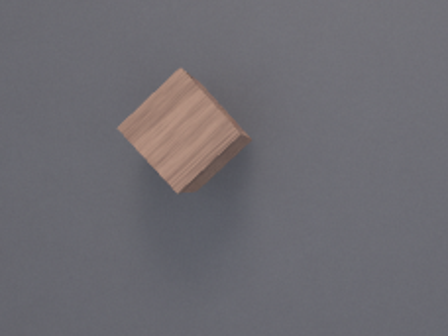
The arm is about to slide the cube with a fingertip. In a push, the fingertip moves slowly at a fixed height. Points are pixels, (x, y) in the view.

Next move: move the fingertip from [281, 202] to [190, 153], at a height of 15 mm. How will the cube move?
It slides, and turns clockwise by about 20° (seen from above).
